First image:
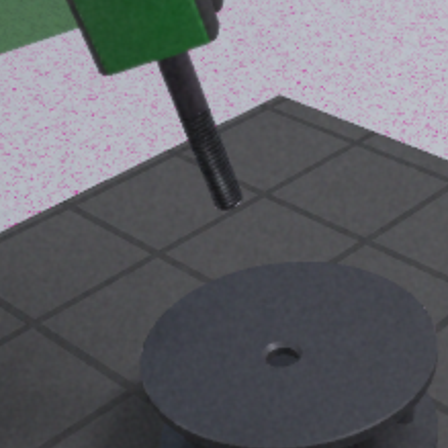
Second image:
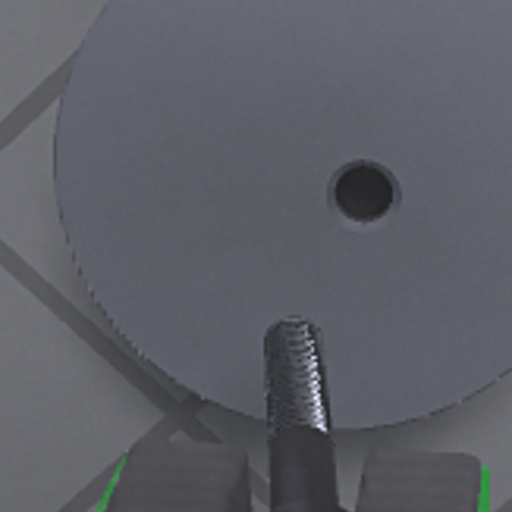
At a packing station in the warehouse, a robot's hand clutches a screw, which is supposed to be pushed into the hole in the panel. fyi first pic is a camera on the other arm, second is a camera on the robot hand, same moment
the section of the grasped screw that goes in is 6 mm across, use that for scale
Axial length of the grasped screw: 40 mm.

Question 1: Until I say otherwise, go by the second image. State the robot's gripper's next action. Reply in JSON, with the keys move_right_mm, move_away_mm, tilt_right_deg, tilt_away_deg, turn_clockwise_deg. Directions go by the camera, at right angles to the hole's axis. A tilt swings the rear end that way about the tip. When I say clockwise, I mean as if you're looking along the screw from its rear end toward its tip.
{"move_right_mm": 6.6, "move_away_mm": -7.0, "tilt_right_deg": -4, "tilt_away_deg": -10, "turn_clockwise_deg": 0}

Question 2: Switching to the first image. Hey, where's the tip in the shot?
[229, 201]

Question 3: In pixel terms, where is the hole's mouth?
[281, 353]

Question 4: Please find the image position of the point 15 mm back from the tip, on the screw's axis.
[203, 135]

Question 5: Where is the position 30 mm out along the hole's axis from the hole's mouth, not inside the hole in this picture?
[265, 232]

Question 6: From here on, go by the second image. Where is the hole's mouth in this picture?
[363, 196]

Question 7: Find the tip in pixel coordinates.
[293, 341]

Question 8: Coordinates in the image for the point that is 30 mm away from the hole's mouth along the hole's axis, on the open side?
[364, 269]

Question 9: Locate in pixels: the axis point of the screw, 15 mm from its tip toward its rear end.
[299, 420]

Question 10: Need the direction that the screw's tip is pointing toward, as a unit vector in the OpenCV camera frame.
[-0.19, -0.52, 0.83]

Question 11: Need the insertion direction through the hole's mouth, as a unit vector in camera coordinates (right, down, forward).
[-0.14, -0.36, 0.92]

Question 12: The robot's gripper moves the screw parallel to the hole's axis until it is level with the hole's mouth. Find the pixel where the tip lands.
[304, 249]

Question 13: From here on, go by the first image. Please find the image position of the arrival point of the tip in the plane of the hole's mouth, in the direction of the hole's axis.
[250, 336]
